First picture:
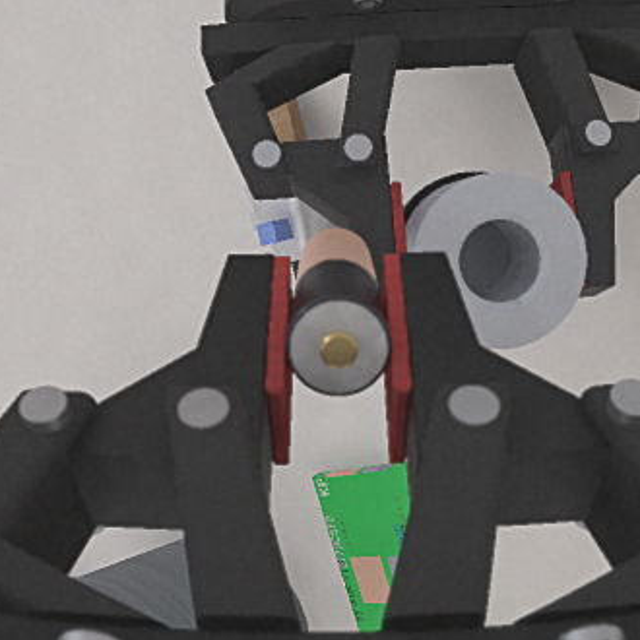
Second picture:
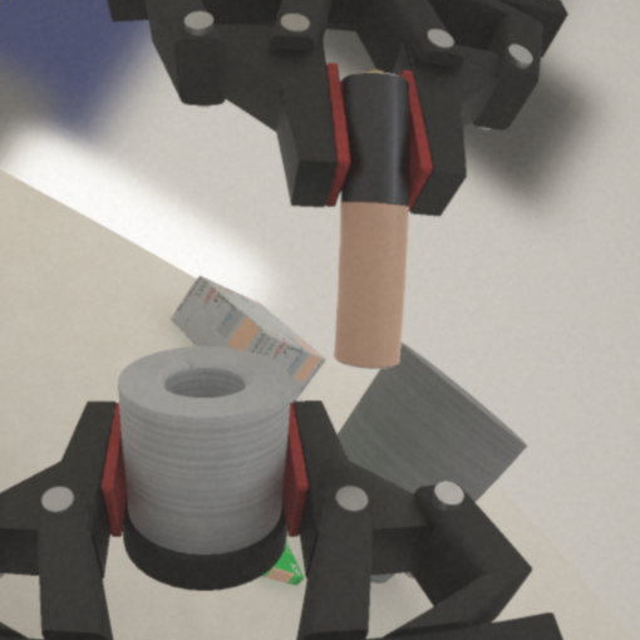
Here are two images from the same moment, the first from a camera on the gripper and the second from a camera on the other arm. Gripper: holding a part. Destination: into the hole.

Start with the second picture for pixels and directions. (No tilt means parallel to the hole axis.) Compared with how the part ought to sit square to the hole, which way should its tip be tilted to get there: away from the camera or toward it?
Away from the camera
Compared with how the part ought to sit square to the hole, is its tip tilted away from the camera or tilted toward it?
Toward it
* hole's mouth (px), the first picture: (501, 261)
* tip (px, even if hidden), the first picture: (335, 262)
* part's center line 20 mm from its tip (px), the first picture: (336, 293)
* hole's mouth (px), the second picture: (204, 376)
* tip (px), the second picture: (366, 361)
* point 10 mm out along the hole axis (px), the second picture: (204, 316)
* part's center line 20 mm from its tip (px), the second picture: (373, 233)
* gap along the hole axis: 3.4 mm
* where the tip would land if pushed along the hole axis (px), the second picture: (364, 380)
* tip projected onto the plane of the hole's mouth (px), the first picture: (335, 261)
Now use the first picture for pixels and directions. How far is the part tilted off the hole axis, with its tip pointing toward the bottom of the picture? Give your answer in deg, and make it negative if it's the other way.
-8
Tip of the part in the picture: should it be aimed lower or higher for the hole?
lower
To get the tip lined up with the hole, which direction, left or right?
right
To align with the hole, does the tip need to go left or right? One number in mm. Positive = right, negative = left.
25.6
